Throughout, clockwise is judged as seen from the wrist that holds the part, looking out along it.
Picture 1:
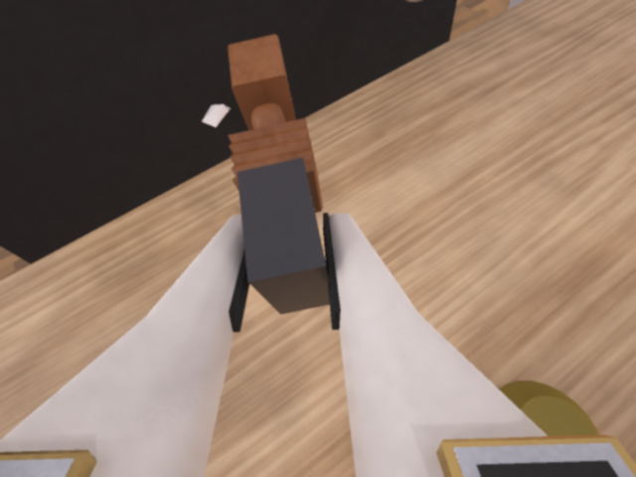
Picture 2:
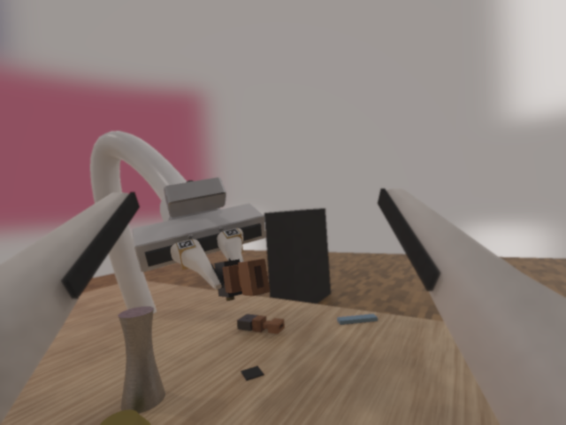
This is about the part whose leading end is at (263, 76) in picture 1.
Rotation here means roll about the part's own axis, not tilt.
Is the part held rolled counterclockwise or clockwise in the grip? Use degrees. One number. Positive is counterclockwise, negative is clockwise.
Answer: +7.1
